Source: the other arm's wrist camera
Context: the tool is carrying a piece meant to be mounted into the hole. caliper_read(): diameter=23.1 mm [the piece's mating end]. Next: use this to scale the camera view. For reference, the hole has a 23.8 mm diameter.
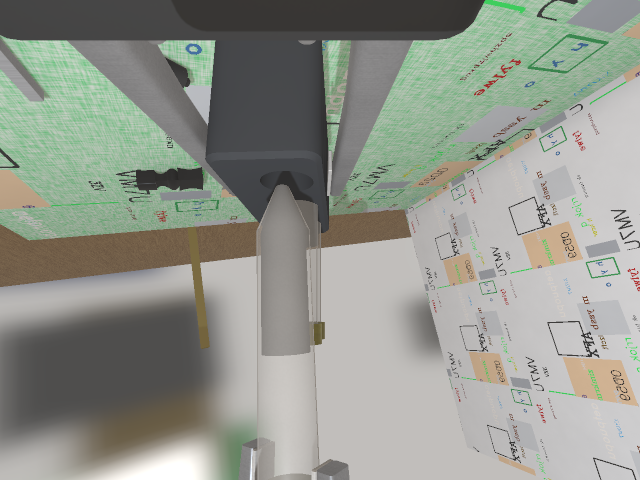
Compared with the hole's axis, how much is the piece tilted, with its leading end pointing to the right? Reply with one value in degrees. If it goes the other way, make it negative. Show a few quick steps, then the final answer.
Leading end at [282, 187]
50 mm back along its center line: [284, 298]
If it were straight, that would be at [279, 299]
The difference has a component of 5.6 px to the right
At about 2.4 px/mm, that's 5.6 / 2.4 = 2.3 mm
Its rear end leans asin(2.3 / 50) = 3° that way, so its leading end points to the left
Final answer: -3
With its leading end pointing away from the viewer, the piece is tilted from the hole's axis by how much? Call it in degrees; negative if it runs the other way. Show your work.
If it were straight, the piece would be seen about 68° from end-on
It's seen about 67° from end-on
Its rear end leans 68 - 67 = 1° toward the viewer, so its leading end points away from the viewer
Final answer: +1
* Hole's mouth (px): [287, 182]
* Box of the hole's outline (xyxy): [260, 170, 313, 191]
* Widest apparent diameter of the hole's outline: 53 px
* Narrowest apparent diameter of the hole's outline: 21 px
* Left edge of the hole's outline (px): [260, 181]
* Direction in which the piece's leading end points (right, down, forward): [-0.05, -0.97, 0.23]
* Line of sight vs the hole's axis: 67°
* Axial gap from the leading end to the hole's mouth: 1.3 mm
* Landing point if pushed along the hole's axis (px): [282, 184]
